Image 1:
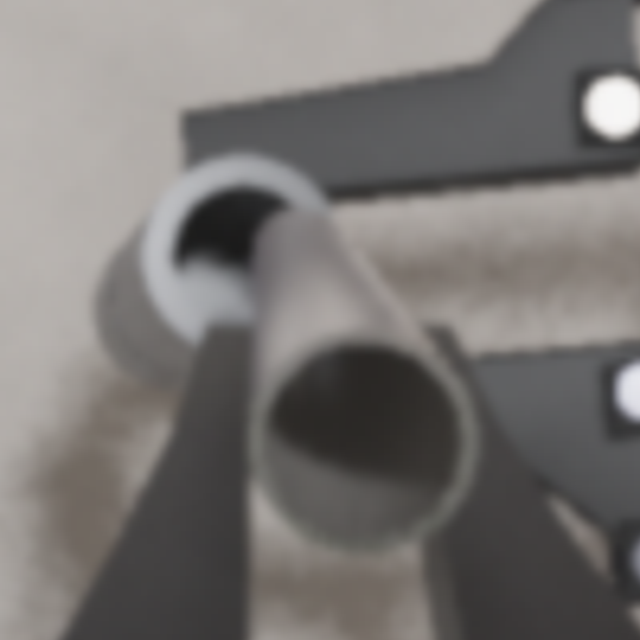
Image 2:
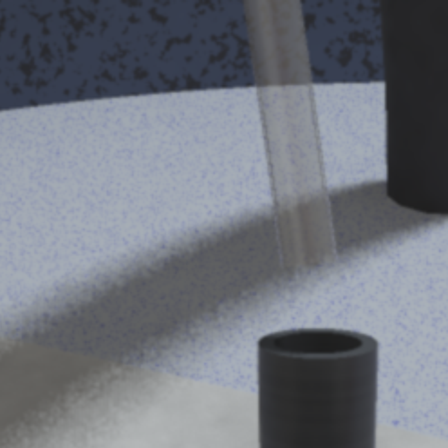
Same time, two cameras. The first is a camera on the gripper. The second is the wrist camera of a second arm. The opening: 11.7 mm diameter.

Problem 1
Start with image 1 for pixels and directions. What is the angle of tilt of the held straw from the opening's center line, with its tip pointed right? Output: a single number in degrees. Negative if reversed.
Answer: 8.0
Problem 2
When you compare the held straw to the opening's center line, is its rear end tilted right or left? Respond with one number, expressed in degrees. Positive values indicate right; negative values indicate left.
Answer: -8.0
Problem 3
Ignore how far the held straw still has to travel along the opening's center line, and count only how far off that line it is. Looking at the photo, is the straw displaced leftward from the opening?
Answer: No
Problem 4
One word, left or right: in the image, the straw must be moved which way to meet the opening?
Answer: left
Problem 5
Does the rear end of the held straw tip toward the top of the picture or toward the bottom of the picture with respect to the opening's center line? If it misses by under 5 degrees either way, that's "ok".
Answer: Down
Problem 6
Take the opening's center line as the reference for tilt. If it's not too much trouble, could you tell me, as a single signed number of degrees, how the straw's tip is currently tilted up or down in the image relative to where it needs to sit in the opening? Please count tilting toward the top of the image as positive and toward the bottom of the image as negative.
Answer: +8.6°
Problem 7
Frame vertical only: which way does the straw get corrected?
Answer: Toward the top
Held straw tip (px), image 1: x=300, y=254
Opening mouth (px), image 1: x=244, y=256
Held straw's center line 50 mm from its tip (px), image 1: x=315, y=296
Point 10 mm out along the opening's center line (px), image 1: x=262, y=243
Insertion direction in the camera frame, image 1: [-0.14, 0.07, 0.99]
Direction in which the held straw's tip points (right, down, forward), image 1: [0.00, -0.07, 1.00]
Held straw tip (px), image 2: x=309, y=264
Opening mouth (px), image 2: x=317, y=342
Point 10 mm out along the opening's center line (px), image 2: x=318, y=266
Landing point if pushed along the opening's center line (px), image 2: x=309, y=347
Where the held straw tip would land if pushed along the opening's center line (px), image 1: x=279, y=267
